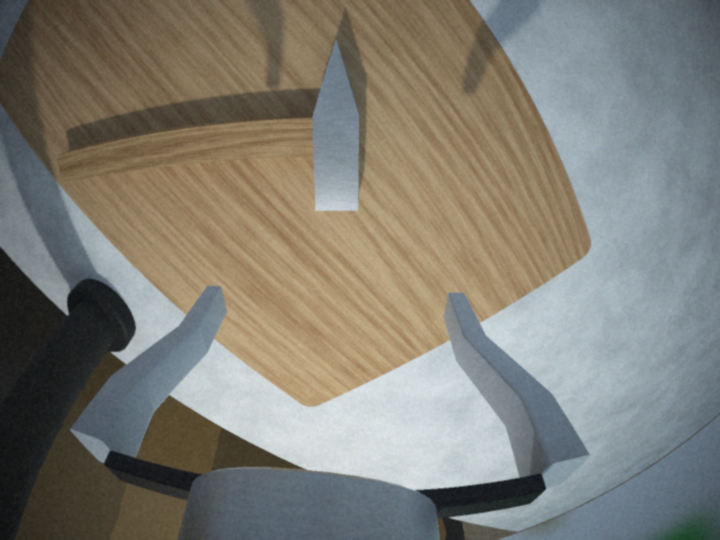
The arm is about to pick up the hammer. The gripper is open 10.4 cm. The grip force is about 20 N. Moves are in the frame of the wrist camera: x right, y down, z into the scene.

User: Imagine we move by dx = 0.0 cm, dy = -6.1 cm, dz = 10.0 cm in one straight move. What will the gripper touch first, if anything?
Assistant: The table
